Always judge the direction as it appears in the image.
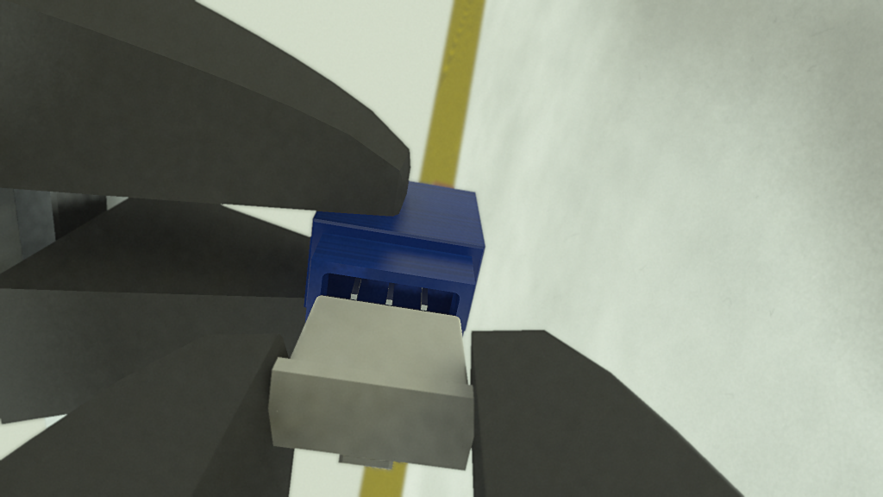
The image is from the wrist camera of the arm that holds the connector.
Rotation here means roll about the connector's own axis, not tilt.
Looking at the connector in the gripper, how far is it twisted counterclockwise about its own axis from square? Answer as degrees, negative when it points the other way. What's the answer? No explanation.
-11
